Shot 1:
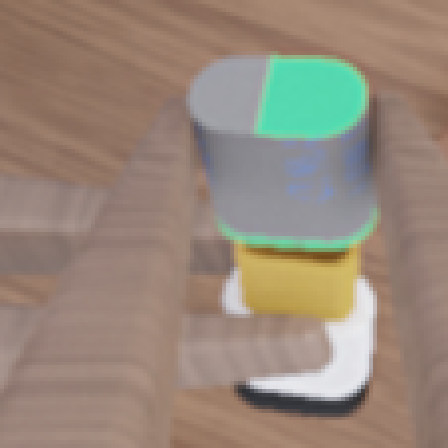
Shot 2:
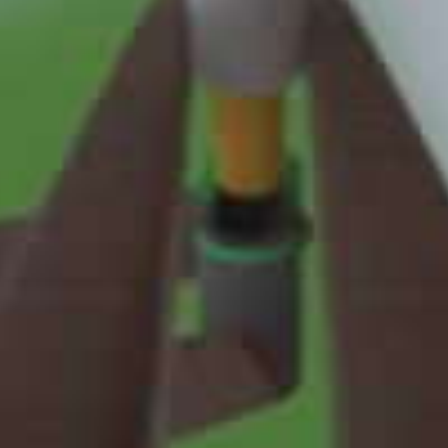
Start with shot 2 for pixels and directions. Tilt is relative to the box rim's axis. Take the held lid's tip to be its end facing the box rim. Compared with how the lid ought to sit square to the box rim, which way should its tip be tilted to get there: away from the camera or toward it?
Toward it

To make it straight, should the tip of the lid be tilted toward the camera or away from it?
The tip should be tilted 5° toward the camera.
